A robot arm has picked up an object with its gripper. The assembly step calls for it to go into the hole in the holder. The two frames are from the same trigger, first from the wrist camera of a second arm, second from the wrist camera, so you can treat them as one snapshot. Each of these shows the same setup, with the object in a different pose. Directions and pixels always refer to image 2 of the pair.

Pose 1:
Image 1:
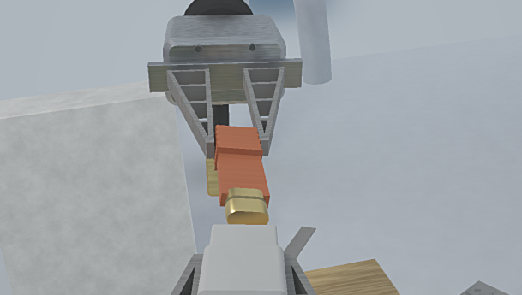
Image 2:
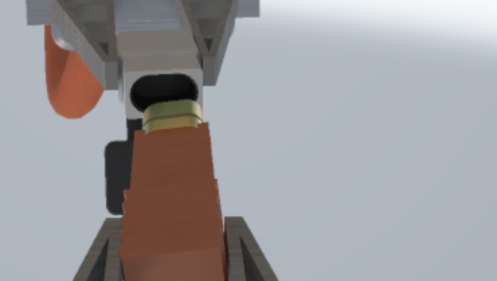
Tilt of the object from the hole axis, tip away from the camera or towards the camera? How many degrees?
Towards, 4.3°

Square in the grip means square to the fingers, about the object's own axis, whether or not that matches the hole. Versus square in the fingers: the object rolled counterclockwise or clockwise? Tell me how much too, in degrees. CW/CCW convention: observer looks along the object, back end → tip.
Counterclockwise, 7.1°

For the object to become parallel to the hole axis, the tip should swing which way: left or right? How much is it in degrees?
Left, 7.0°

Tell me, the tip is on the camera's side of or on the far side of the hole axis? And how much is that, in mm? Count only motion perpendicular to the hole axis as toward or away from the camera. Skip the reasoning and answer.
Far side, 1.6 mm
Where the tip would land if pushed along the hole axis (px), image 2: [168, 98]
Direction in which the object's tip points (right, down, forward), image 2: [0.00, -0.28, 0.96]

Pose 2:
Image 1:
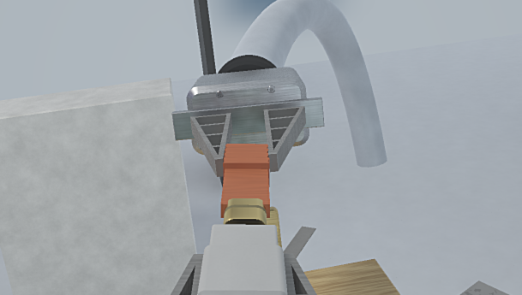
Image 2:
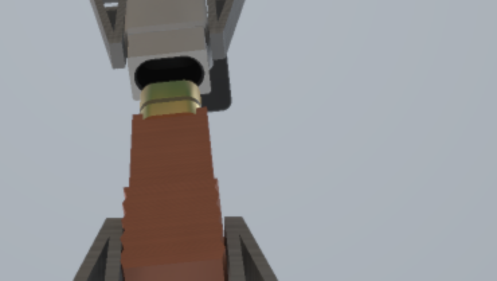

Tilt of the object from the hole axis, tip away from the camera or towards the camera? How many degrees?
0.0°

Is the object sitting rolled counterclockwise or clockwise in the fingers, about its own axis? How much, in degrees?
Counterclockwise, 5.7°

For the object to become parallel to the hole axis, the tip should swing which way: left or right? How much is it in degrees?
Right, 0.1°

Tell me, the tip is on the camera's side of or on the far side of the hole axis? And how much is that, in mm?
Camera's side, 0.2 mm
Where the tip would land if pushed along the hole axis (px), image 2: [169, 75]
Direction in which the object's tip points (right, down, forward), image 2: [-0.02, -0.40, 0.92]

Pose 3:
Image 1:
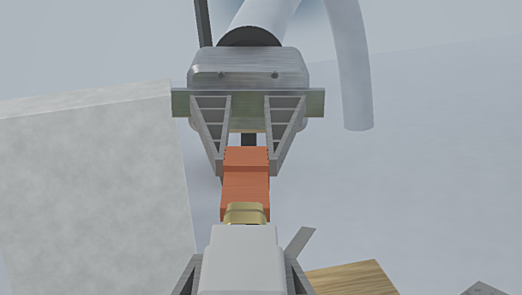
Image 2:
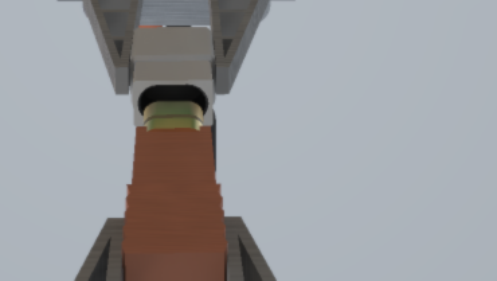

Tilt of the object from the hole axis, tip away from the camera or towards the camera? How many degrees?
0.0°

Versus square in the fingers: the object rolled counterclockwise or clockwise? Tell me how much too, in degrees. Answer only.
0.0°

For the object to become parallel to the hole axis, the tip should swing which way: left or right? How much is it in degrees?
0.0°

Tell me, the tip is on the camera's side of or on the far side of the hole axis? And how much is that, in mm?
0.0 mm
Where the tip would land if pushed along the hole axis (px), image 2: [173, 103]
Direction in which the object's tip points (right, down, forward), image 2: [0.00, -0.28, 0.96]

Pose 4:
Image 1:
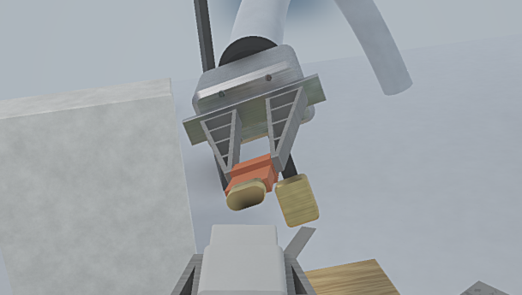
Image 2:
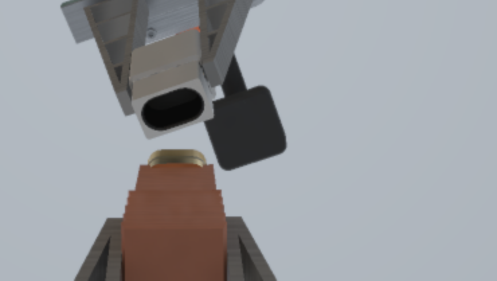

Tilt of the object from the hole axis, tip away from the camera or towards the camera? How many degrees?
Away, 15.7°

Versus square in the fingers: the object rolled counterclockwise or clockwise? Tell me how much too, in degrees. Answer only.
Clockwise, 0.1°

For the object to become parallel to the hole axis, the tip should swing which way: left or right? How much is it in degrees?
Left, 0.9°

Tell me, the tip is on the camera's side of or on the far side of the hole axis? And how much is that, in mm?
Far side, 2.7 mm
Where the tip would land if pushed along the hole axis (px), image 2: [176, 117]
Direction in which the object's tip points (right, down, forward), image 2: [0.01, -0.02, 1.00]
